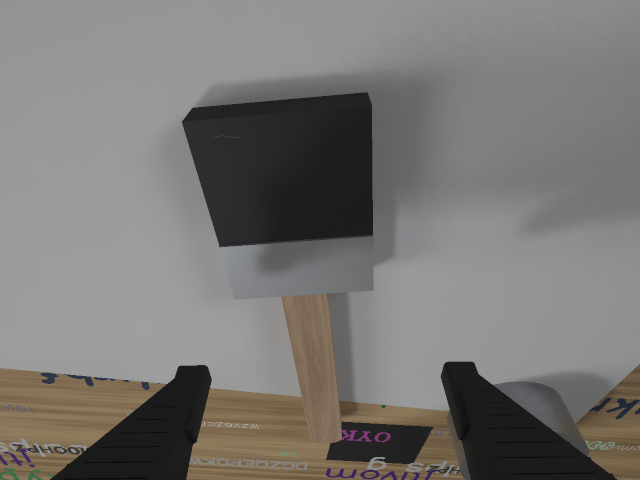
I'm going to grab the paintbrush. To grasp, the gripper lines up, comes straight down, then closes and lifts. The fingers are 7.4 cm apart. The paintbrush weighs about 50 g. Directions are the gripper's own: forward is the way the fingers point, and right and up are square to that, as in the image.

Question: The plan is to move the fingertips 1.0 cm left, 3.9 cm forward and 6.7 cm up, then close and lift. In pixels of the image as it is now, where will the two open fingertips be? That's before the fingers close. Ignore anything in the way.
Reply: (165, 126) and (414, 121)

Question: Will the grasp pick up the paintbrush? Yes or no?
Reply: Yes
